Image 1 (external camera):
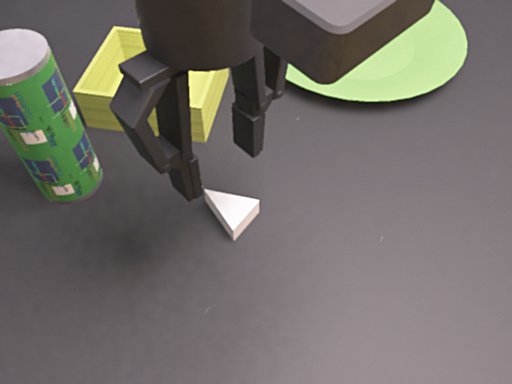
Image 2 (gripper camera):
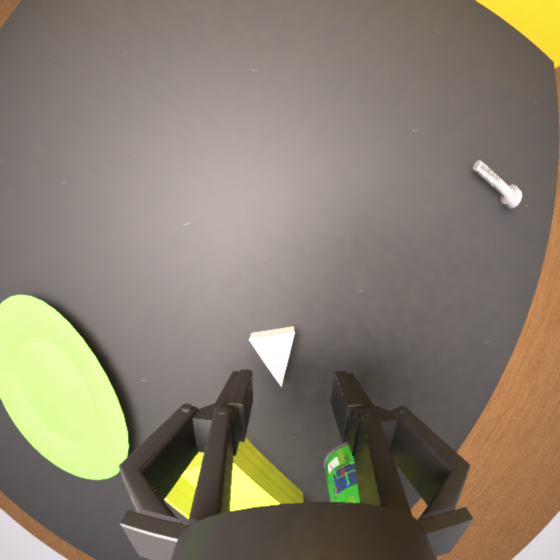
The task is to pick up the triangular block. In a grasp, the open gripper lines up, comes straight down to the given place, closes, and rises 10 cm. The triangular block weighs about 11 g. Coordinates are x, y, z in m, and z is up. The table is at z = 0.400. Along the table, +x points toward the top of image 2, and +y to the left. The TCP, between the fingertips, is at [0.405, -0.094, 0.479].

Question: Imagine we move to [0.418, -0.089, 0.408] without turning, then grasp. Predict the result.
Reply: A finger hits the triangular block on the way in.

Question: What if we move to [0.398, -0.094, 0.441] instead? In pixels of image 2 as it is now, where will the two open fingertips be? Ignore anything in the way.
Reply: [258, 369] and [322, 370]

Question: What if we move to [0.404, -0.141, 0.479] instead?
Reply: [337, 386] and [408, 382]
